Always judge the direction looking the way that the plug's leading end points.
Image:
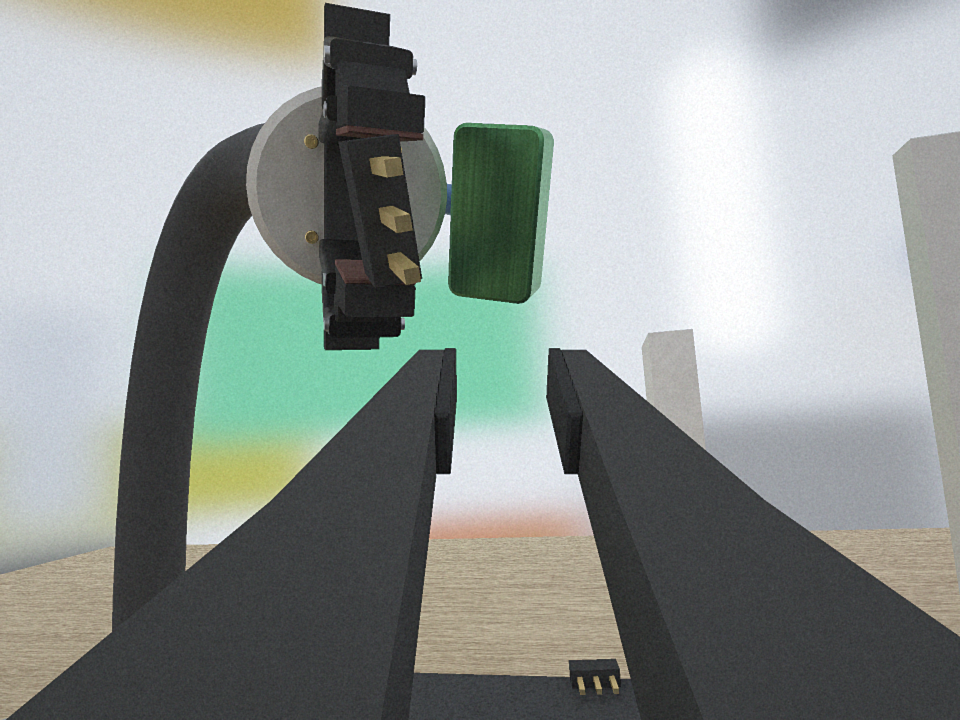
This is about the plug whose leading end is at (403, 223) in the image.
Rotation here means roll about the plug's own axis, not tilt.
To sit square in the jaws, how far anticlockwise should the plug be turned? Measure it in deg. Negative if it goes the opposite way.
+13
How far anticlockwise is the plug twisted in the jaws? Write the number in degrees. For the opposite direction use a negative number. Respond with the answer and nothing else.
-13
